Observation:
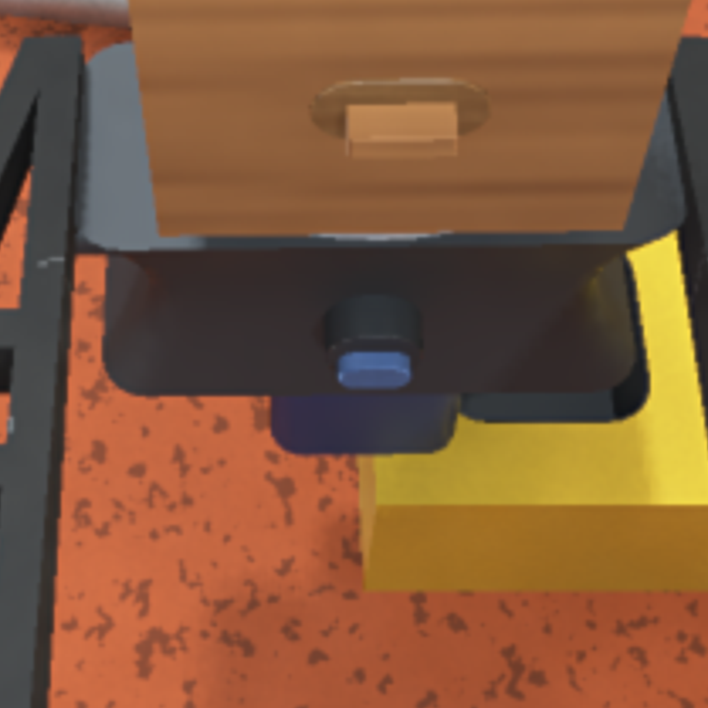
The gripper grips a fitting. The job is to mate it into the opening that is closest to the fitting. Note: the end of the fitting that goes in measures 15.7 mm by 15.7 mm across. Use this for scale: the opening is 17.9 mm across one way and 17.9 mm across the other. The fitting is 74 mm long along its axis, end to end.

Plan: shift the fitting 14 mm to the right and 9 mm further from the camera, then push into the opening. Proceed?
Yes. It's already straight, so go ahead.
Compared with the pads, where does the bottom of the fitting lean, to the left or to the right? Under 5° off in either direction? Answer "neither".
neither
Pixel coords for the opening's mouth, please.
[537, 325]
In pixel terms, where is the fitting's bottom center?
[359, 373]
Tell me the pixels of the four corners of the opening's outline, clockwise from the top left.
[430, 237], [626, 237], [652, 418], [443, 418]
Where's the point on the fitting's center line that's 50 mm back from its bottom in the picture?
[381, 32]
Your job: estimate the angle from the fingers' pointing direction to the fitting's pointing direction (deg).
88°
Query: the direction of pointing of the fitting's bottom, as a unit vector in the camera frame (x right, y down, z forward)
[0.03, 0.57, 0.82]
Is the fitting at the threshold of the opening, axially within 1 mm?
Yes
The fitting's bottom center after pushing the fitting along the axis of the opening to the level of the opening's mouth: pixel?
[359, 375]
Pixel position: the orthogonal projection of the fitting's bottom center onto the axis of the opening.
[538, 323]
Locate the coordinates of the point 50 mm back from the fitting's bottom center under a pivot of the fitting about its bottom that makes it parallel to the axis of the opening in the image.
[401, 23]
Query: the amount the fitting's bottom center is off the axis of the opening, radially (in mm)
17 mm
